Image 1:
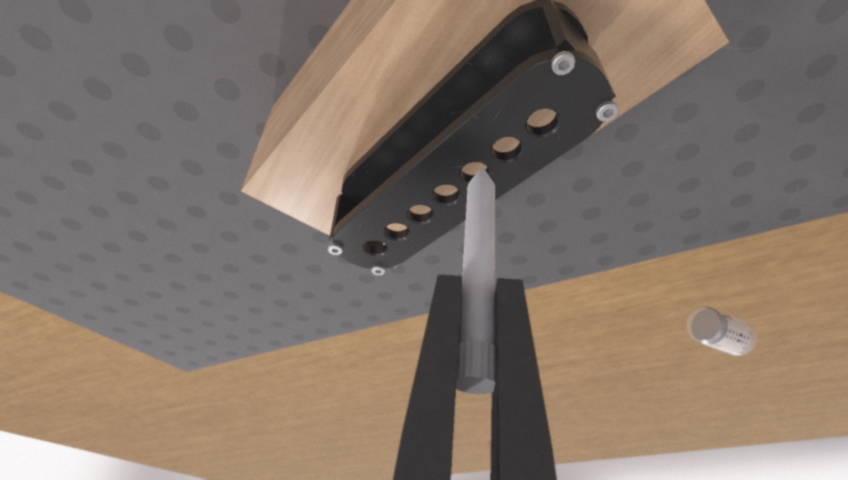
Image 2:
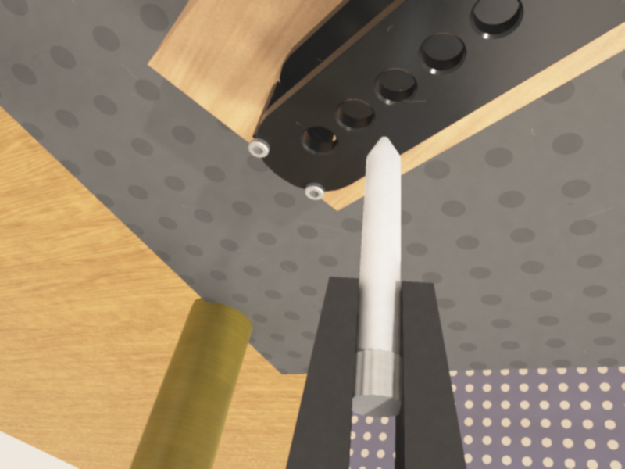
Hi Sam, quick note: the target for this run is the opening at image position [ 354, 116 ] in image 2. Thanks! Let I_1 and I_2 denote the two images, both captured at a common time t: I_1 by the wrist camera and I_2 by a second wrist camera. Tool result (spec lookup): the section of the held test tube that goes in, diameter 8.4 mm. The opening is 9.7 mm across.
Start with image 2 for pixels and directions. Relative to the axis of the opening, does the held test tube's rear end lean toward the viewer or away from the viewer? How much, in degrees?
toward, 1 degree

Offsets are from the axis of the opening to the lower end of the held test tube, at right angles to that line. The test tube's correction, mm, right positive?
-8.7 mm

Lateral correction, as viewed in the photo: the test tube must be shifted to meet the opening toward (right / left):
Left

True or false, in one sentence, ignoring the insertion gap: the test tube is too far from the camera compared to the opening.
False, it is not too far from the camera.

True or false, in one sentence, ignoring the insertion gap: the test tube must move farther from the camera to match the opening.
True, it must move farther from the camera.
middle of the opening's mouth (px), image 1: [506, 150]
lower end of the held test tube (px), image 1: [481, 170]
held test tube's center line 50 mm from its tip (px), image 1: [477, 307]
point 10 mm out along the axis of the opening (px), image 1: [510, 171]
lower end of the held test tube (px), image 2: [384, 139]
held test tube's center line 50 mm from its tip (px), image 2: [379, 308]
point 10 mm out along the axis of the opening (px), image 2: [349, 140]
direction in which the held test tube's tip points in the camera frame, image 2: [0.10, -0.78, 0.62]
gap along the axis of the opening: 8.9 mm
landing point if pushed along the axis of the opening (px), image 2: [388, 117]
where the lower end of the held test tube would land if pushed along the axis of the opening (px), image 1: [479, 152]

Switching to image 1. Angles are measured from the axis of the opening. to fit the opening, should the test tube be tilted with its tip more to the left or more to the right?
left

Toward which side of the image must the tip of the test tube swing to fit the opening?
Left
